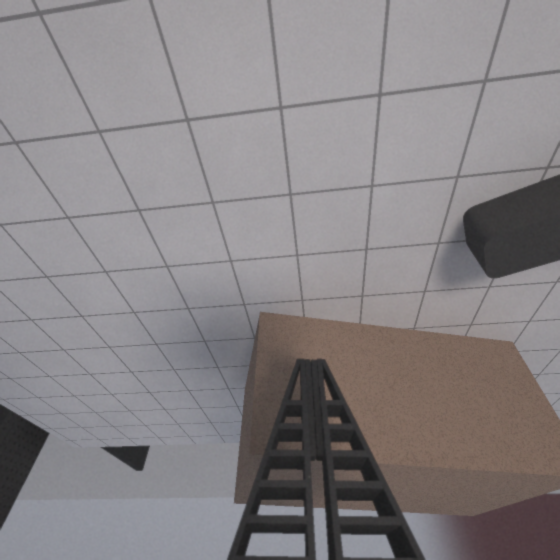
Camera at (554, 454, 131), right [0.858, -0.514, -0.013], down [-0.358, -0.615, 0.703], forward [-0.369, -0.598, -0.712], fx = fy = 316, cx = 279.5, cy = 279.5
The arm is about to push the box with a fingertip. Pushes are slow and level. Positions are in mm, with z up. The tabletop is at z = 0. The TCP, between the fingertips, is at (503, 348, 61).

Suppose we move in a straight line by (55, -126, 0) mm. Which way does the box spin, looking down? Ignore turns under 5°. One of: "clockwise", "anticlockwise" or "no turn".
clockwise
